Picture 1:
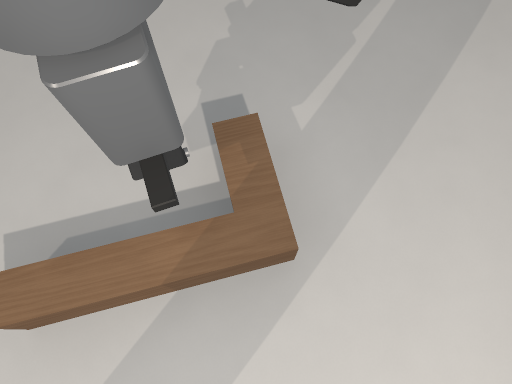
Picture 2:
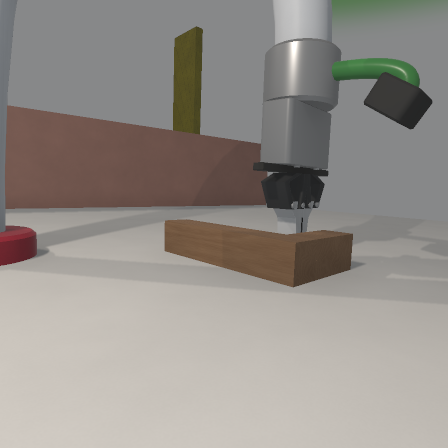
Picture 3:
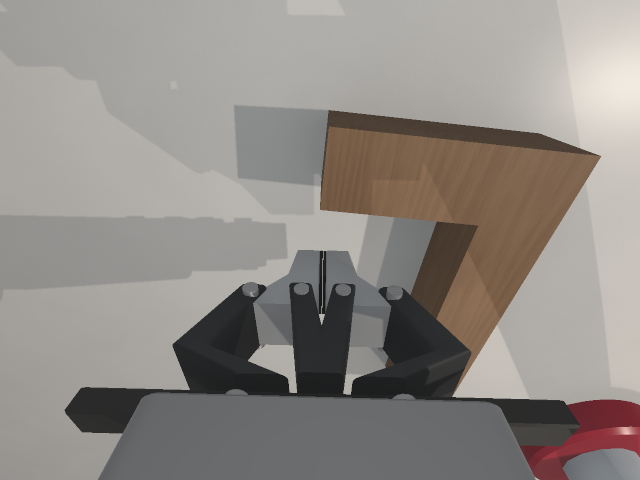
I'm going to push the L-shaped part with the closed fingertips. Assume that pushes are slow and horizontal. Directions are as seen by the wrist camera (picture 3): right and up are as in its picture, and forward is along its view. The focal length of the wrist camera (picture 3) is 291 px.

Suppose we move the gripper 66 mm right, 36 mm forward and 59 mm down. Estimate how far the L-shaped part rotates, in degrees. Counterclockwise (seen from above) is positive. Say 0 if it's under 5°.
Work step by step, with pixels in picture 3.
The push goes from (322, 270) to (452, 378).
In picture 3, it goes mostly right.
The center of mass is at (441, 271). Projected to the push's height, it's at (448, 285).
The push's line passes below the center of mass.
Pushing right, below the center of mass, turns it counterclockwise.
Answer: 20
